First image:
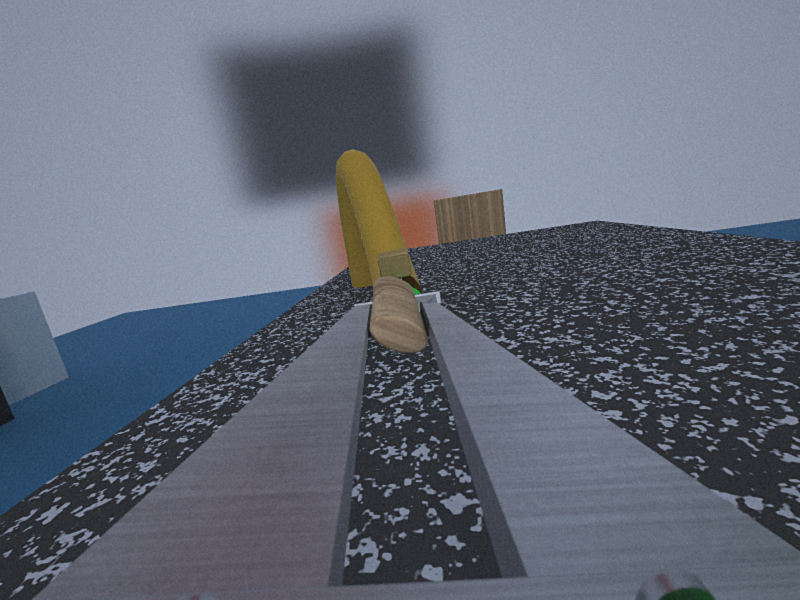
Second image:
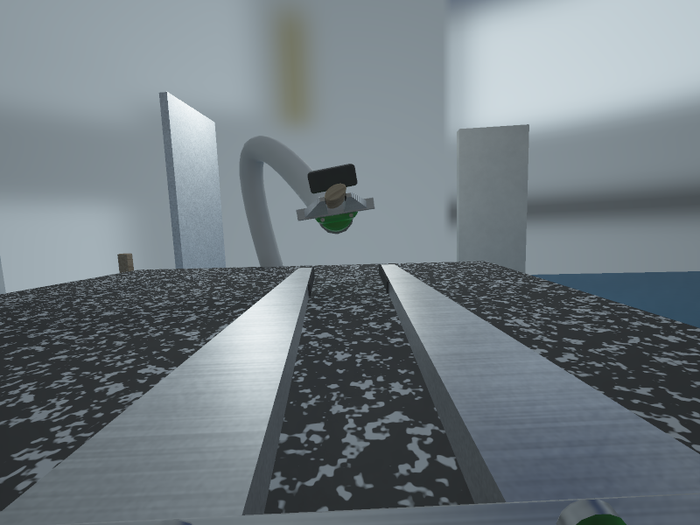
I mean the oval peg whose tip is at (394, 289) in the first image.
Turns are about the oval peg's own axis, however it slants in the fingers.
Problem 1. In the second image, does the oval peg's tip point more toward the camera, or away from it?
Toward

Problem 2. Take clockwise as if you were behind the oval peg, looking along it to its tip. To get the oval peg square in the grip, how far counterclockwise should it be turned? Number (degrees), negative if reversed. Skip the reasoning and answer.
23

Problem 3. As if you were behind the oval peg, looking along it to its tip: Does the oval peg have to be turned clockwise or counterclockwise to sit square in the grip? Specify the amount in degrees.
Counterclockwise, 23°

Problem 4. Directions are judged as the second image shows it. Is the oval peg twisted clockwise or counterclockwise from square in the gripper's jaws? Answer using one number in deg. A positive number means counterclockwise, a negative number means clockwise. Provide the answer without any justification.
23

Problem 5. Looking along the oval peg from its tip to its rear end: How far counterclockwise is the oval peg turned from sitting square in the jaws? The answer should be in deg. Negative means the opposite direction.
23
